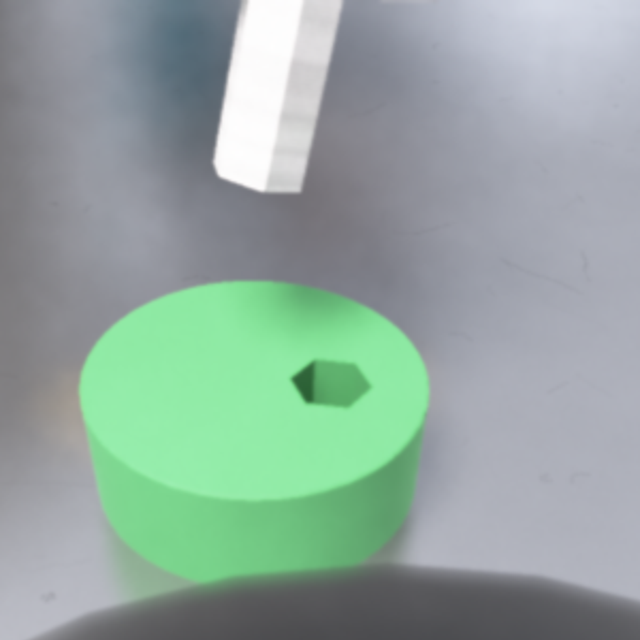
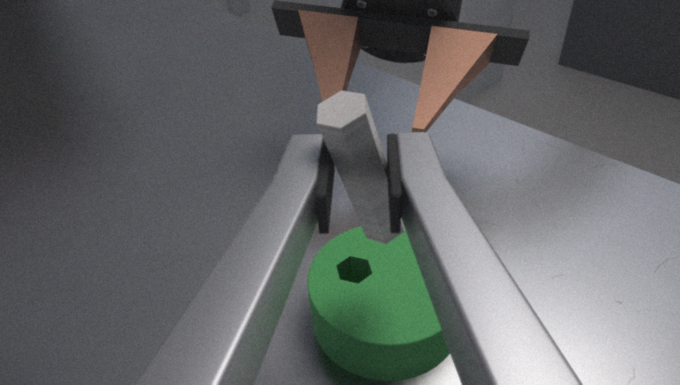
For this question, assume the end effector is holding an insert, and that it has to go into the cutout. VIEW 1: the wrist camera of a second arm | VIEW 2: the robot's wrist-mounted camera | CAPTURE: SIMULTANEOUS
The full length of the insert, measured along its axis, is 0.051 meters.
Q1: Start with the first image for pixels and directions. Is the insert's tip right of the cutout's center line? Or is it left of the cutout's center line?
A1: Left
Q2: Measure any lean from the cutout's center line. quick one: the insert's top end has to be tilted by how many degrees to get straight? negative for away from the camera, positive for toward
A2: +13°
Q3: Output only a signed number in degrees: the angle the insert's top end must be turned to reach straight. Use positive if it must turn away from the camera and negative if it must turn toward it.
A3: -13
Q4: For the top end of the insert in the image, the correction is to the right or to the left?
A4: left
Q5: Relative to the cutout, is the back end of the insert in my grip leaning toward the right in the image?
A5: Yes
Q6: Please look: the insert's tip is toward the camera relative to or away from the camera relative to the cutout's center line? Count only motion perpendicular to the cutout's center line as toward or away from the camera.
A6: Away
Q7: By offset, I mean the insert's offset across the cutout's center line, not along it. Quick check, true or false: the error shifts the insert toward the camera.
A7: False
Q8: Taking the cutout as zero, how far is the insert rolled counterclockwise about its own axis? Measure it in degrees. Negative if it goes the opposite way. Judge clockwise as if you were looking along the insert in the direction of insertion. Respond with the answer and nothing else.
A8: -14
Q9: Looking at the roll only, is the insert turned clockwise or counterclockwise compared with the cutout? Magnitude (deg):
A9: Clockwise, 14°
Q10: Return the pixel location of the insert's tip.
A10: [257, 177]
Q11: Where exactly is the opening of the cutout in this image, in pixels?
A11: [331, 382]
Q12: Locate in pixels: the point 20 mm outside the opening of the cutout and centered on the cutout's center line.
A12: [336, 282]
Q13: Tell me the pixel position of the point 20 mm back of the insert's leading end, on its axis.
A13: [284, 35]
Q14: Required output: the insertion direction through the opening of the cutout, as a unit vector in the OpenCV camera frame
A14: [-0.07, 0.69, 0.72]
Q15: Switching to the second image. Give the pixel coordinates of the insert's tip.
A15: [384, 226]
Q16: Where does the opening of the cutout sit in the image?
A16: [354, 269]
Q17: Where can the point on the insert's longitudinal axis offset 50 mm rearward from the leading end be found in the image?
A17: [341, 110]
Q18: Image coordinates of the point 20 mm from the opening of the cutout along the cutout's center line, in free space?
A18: [352, 231]
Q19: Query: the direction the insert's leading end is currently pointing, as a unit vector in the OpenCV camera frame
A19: [0.27, 0.63, 0.73]
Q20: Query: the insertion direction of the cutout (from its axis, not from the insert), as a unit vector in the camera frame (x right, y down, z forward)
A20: [0.04, 0.78, 0.62]
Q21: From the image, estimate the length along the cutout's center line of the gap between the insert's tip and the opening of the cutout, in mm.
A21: 32.2 mm
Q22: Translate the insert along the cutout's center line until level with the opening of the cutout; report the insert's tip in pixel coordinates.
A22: [383, 291]
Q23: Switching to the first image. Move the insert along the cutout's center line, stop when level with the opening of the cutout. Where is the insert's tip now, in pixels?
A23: [260, 349]
